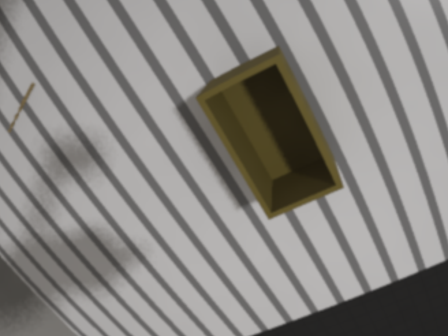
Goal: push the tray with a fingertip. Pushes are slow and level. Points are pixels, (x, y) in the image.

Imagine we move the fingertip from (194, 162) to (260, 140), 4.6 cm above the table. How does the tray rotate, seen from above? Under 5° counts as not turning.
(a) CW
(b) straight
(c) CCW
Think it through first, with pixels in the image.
In the image, it goes mostly right.
The center of mass is at (273, 127). Projected to the push's height, it's at (273, 138).
The push's line passes through the center of mass.
Pushing right, through the center of mass, slides it with almost no turn.
Answer: b
